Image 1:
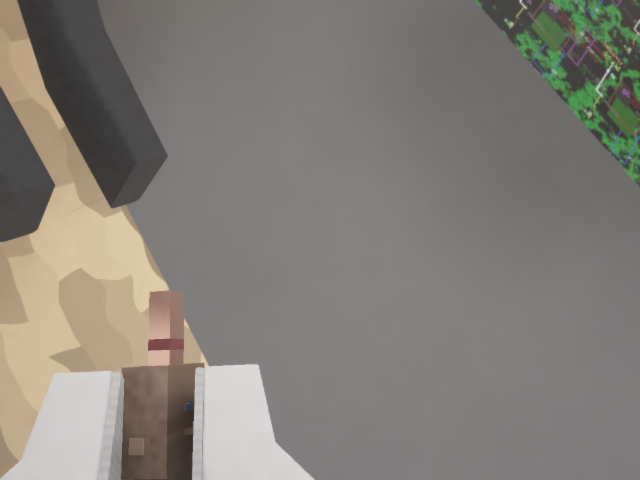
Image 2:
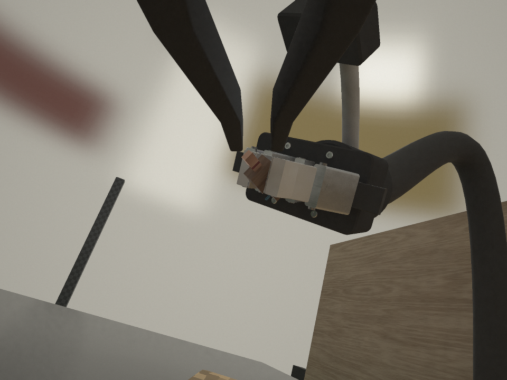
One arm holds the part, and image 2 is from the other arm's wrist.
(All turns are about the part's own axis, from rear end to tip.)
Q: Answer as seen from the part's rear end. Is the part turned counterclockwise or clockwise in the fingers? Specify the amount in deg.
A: counterclockwise, 18.7°
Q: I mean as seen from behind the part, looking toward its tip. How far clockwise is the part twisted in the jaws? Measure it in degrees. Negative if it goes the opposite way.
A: -18.7
